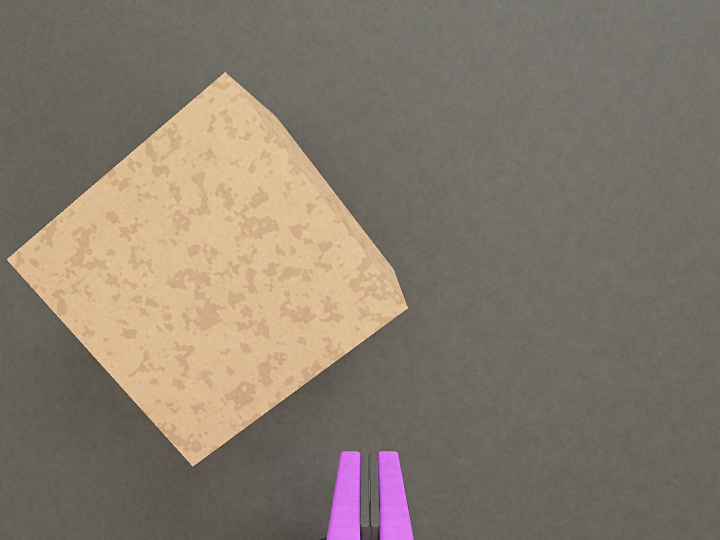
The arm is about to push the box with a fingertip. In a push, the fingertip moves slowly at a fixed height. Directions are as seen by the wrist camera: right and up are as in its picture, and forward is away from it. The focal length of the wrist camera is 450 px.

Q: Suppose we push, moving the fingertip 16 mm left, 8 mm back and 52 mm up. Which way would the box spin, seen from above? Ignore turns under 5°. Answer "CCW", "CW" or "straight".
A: CCW

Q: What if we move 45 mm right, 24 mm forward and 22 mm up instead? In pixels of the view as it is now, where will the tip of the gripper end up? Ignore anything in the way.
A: [504, 374]

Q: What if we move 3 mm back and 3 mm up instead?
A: [369, 467]

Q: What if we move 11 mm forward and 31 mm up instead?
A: [368, 353]

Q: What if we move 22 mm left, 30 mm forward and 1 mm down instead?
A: [301, 437]

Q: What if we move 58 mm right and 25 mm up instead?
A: [583, 381]
